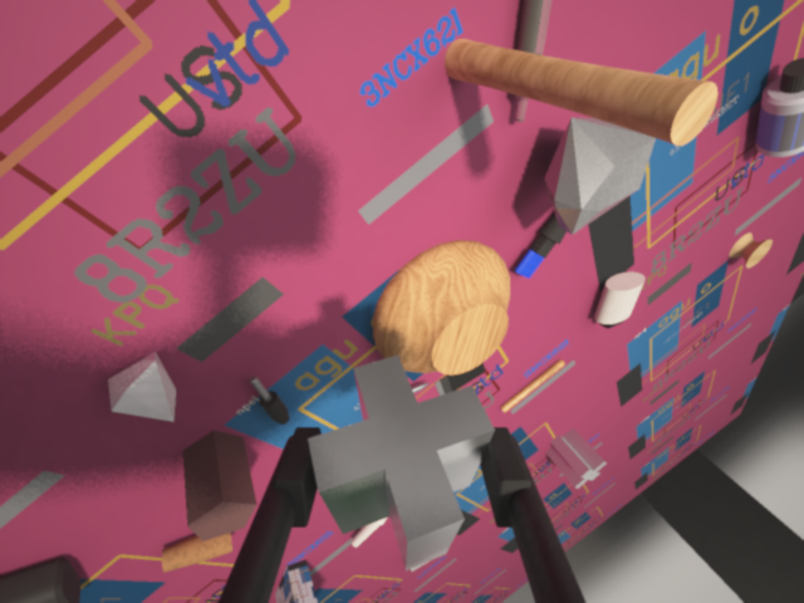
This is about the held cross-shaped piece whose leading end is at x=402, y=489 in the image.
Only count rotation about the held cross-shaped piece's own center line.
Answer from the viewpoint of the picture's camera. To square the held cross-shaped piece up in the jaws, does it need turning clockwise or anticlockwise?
Clockwise
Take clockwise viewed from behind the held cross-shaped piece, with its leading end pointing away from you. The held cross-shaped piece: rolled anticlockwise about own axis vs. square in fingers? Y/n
Yes
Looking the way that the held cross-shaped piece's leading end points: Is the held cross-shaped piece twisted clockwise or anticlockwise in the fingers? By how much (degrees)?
19 degrees anticlockwise
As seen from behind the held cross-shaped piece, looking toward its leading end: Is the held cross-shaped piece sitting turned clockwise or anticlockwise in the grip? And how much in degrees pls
19 degrees anticlockwise
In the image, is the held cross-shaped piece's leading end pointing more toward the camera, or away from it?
Away
